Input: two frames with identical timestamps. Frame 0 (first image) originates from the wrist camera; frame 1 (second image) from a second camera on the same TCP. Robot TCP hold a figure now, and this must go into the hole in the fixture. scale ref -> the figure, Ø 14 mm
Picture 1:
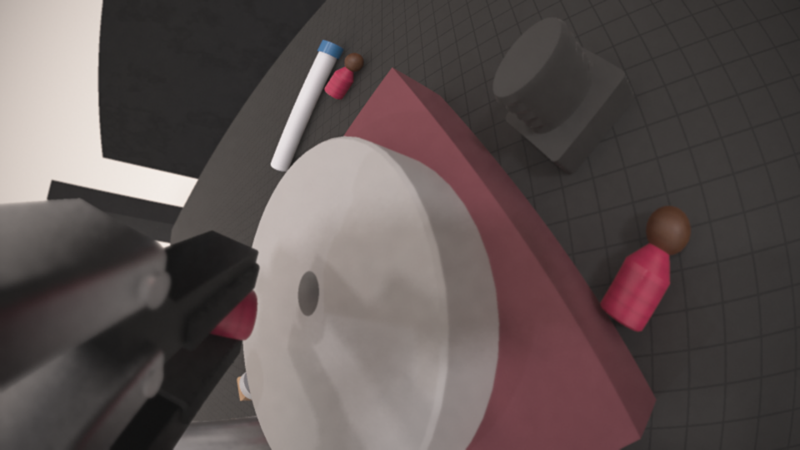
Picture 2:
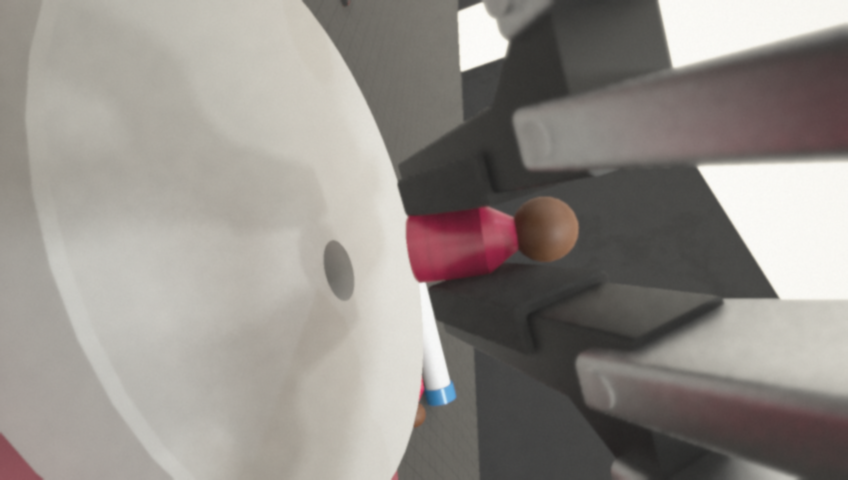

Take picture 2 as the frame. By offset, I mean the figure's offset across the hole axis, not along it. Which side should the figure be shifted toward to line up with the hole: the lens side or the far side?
the far side

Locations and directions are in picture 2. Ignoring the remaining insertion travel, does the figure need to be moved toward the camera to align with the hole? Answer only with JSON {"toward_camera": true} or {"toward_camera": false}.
{"toward_camera": false}

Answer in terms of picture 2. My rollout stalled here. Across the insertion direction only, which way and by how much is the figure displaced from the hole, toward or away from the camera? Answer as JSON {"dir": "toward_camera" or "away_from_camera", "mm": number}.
{"dir": "toward_camera", "mm": 11.0}

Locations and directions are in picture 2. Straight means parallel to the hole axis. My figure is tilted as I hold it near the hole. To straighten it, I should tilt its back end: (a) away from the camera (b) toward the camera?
b

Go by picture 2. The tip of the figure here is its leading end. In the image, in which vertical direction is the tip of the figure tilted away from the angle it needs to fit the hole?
Up
